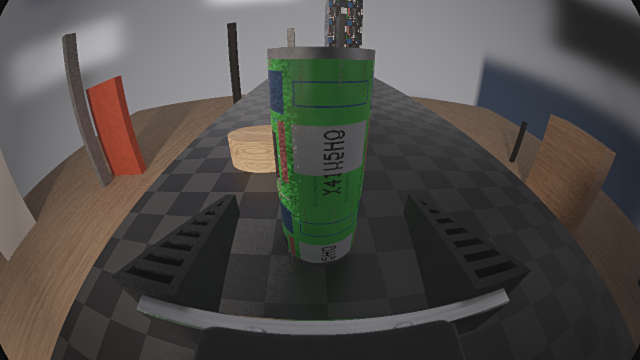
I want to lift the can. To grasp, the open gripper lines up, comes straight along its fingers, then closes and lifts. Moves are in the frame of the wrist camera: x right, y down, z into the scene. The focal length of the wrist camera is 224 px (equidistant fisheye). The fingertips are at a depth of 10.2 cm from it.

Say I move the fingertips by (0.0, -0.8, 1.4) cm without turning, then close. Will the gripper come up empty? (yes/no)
yes
